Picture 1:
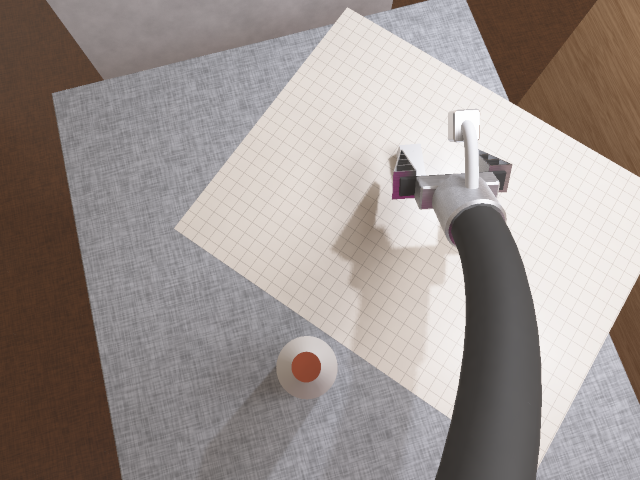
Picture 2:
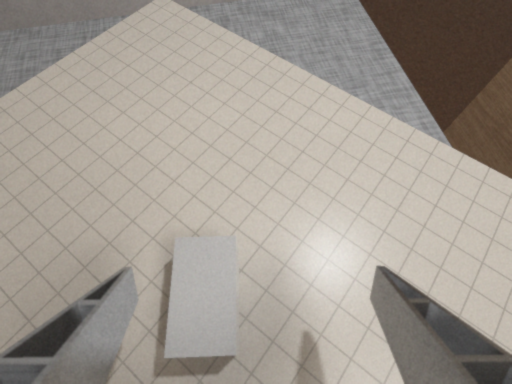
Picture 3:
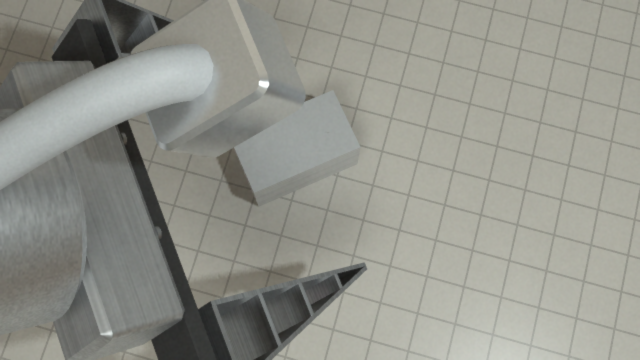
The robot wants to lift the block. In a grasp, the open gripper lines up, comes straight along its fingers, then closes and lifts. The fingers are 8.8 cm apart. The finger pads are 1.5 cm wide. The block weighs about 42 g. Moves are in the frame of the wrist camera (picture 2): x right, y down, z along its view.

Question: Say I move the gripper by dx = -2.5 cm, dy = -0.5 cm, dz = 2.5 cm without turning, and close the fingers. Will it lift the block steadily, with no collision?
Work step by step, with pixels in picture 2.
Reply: Open fingertips: [102, 255] and [295, 255]
Their height above the table: 3.8 cm
Way in: clear.
Between the pads: nothing. They close 0.5 cm to the side of it.
Answer: No
